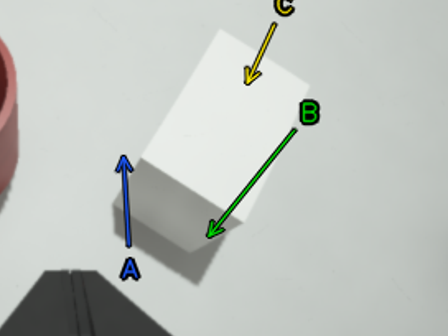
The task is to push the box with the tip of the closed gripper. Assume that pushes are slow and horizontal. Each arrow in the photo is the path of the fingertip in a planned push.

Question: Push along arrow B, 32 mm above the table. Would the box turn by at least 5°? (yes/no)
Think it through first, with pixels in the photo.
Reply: The push goes from (294, 130) to (209, 235).
In the photo, it goes mostly down.
The center of mass is at (206, 149). Projected to the push's height, it's at (202, 153).
The push's line passes right of the center of mass.
Pushing down, right of the center of mass, turns it clockwise.
Answer: yes
